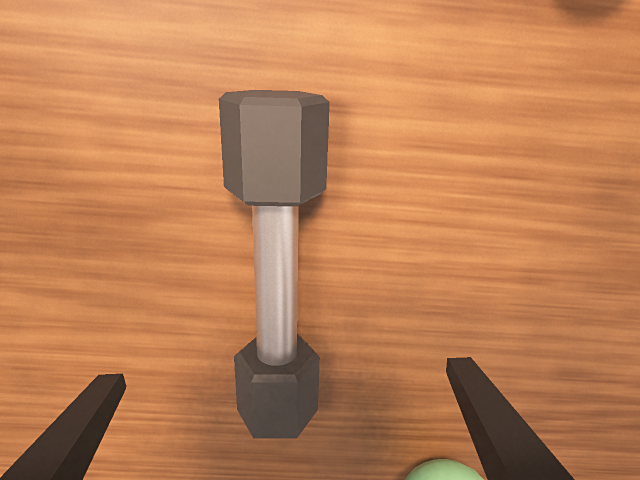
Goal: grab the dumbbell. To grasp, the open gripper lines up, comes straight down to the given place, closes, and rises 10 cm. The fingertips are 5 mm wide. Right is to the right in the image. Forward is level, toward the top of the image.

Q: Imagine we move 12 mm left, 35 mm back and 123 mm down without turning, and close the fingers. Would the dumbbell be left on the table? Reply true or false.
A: false

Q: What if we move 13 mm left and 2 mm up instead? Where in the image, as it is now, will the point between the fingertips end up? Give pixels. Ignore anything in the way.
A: [238, 376]

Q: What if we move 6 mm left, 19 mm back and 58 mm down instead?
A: [280, 314]

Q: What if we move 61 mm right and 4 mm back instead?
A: [500, 379]
